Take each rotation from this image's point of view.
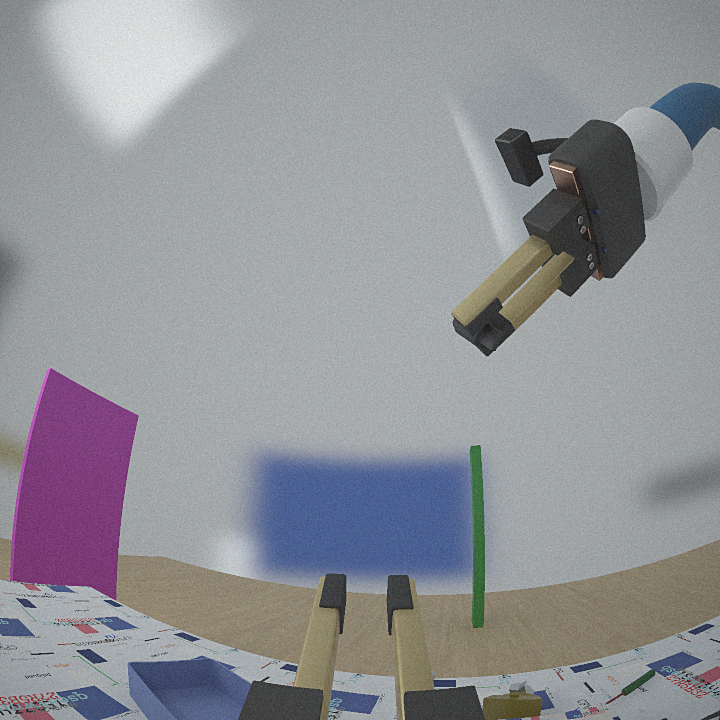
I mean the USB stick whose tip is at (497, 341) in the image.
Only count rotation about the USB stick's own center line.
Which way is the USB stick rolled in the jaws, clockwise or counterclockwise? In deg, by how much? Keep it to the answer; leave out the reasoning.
30° counterclockwise
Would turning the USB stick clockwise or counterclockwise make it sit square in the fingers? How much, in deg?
30° clockwise
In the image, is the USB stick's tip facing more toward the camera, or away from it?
Toward
